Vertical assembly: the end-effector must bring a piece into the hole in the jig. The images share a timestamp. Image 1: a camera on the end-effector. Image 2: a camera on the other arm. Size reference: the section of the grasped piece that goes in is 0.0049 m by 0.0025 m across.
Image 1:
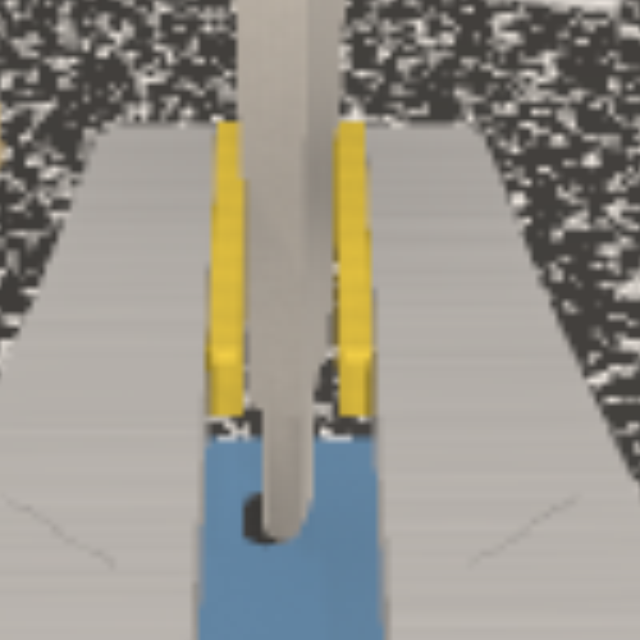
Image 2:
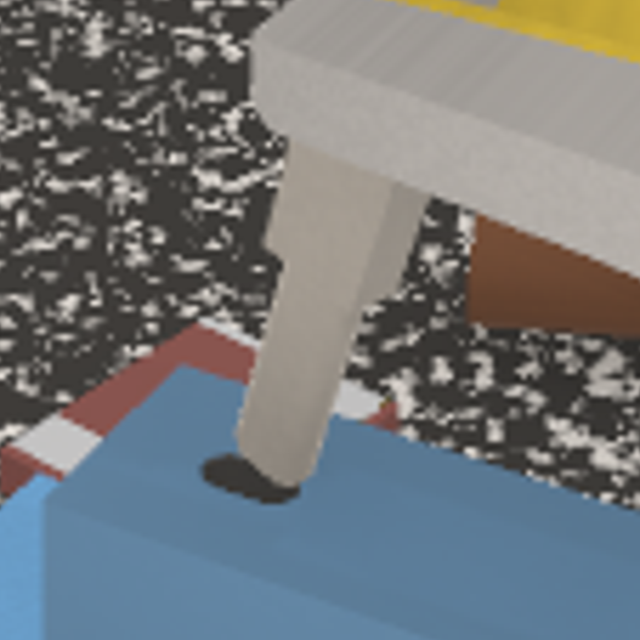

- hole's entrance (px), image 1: (267, 518)
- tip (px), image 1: (287, 516)
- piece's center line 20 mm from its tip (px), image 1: (289, 295)
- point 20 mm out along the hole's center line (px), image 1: (266, 254)
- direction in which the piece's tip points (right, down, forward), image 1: [0.00, 0.73, 0.68]
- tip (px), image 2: (271, 461)
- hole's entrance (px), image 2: (250, 478)
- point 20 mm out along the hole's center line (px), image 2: (263, 150)
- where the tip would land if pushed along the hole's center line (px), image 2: (271, 469)
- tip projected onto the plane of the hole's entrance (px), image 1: (287, 523)
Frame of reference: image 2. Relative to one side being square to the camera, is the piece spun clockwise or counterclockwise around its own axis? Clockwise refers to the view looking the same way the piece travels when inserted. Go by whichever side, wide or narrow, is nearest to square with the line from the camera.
clockwise
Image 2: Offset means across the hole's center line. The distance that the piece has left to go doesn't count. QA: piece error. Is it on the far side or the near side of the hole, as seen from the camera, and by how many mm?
Far side, 1 mm
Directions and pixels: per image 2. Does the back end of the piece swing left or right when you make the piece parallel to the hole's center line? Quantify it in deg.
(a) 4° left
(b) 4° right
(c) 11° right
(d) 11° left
d
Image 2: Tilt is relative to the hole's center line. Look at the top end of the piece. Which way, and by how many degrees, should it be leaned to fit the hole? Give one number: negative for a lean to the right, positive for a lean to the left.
+11°
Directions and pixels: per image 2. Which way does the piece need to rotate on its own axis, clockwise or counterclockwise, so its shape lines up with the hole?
counterclockwise
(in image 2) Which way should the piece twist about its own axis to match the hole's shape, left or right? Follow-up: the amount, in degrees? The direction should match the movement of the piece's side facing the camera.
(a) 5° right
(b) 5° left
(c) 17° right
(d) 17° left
c
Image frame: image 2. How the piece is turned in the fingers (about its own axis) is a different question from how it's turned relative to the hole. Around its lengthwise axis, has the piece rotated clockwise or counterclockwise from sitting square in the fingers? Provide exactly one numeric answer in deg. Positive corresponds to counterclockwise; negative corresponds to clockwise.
-17
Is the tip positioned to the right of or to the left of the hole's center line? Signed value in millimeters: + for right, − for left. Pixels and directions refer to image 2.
1
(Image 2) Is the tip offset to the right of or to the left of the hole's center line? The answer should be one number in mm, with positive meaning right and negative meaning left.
1
